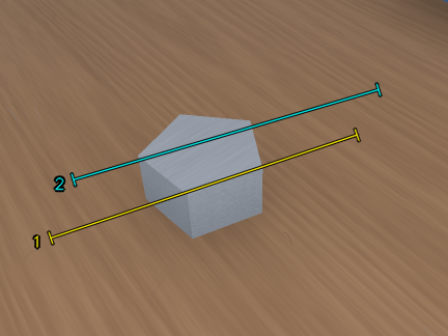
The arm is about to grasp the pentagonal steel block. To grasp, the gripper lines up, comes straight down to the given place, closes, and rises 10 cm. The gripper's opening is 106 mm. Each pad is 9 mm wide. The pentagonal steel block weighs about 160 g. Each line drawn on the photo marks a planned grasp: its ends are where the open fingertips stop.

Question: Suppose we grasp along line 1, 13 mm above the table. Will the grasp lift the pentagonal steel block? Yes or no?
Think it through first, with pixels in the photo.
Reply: Open fingertips: (50, 237) and (356, 134)
Way in: clear.
The fingers overlap it by 7 mm from their tips.
Width at the pads: 32 mm
Once gripped, the pads press on it about 20° from head-on.
Weight: about 160 g
Center of mass: (205, 171), 9 mm horizontally from the middle of where it's gripped
The pads can hold that.
Answer: Yes
